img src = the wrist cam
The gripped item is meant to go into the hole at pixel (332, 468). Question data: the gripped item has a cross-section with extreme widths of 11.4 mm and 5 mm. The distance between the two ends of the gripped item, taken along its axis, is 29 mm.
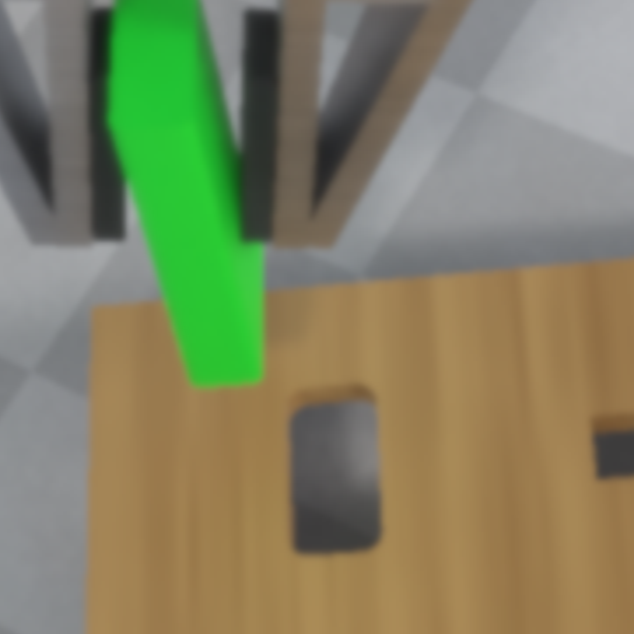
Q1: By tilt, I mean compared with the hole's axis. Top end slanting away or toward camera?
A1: away

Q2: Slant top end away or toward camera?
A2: toward

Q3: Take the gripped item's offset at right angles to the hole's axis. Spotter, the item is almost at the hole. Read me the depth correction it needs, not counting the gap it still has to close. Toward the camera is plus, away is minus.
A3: +9.1 mm

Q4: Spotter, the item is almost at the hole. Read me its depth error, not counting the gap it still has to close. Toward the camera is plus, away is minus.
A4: -9.1 mm

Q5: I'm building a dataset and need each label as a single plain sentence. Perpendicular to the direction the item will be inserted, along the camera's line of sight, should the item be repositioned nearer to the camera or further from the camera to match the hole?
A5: It should be repositioned nearer to the camera.

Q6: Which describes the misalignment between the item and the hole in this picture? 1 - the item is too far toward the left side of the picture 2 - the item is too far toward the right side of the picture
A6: 1

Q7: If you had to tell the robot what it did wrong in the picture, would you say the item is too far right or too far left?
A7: I'd say it's too far left.

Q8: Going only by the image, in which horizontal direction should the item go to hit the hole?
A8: Rightward
